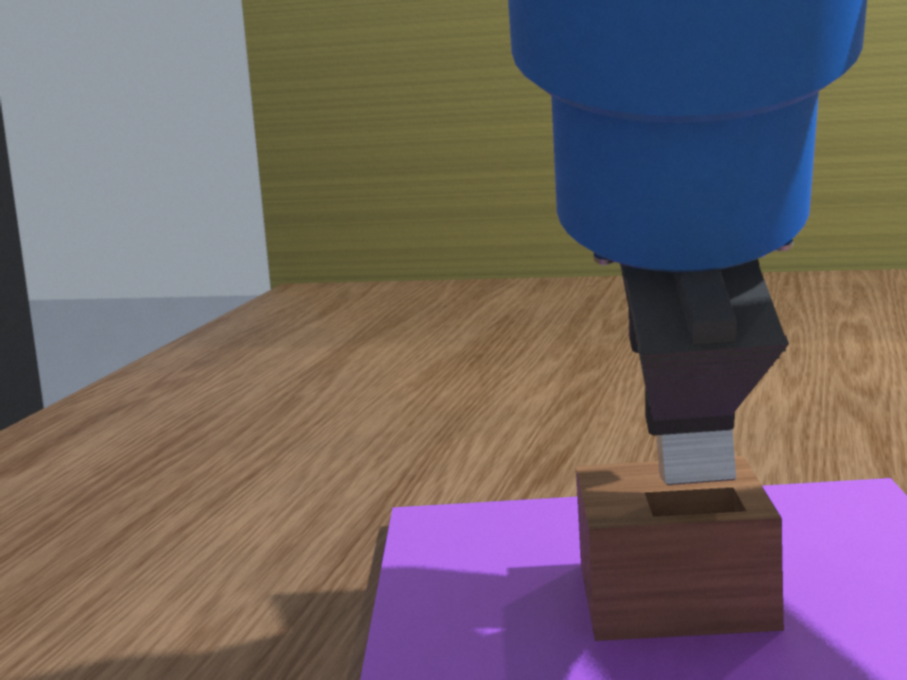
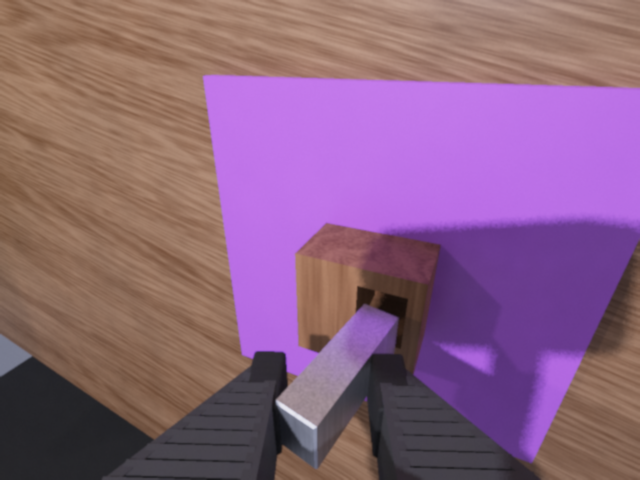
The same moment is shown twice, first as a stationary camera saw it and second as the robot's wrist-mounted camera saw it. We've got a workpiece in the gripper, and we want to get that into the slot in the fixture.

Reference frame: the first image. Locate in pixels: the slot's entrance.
(694, 501)
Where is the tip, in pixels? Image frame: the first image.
(697, 479)
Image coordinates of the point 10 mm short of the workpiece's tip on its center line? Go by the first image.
(694, 439)
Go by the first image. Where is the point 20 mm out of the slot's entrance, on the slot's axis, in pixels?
(691, 424)
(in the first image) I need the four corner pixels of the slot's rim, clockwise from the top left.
(644, 492), (733, 487), (746, 511), (652, 516)
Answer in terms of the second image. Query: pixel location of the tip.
(379, 329)
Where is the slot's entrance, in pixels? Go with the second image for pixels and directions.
(379, 318)
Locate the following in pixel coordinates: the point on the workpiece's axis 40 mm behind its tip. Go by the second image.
(309, 418)
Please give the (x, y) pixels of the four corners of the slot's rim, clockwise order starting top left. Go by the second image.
(357, 285), (408, 298), (400, 349), (354, 334)
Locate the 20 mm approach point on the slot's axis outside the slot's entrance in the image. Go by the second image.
(361, 356)
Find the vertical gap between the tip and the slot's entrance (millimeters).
6 mm
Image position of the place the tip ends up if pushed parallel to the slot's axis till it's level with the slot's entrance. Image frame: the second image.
(384, 318)
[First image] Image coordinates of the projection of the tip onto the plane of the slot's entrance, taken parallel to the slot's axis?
(698, 504)
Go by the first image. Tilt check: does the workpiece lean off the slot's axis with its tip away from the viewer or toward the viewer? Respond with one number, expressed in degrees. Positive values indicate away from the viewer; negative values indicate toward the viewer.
-11
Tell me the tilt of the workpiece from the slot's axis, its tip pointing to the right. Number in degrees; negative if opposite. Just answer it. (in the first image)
3
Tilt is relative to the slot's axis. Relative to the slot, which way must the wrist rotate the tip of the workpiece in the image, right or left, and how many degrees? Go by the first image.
Left, 3 degrees
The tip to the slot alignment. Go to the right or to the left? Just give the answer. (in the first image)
left
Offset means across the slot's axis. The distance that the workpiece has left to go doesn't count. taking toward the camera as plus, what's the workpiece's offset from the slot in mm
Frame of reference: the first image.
+2 mm
